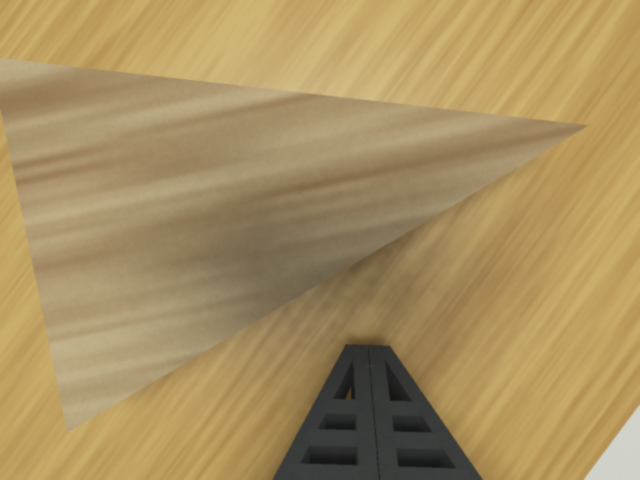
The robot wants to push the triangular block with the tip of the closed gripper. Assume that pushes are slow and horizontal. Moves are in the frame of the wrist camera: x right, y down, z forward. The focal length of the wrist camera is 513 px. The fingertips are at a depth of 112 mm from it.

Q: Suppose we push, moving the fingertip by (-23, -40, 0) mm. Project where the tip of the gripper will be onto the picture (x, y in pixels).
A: (260, 177)

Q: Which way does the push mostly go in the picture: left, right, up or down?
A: up

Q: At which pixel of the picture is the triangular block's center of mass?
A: (227, 209)

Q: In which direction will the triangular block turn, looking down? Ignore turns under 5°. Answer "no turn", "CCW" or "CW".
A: CCW
